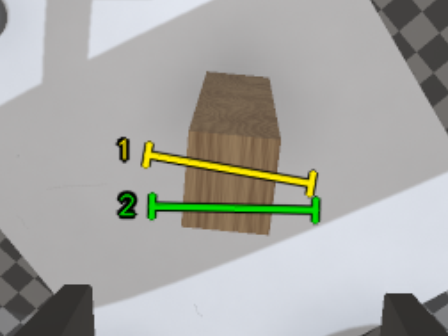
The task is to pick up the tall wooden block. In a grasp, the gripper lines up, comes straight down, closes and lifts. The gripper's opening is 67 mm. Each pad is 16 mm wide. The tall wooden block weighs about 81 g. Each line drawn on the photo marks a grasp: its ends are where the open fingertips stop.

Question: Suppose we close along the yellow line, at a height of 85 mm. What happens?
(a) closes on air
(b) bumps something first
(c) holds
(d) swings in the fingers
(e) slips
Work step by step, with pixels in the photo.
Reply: Open fingertips: (147, 154) and (311, 183)
Way in: clear.
The fingers overlap it by 23 mm from their tips.
Width at the pads: 34 mm
Once gripped, the pads press on it head-on.
Weight: about 81 g
Center of mass: (232, 139), 3 mm horizontally from the middle of where it's gripped
The pads can hold that.
Answer: c
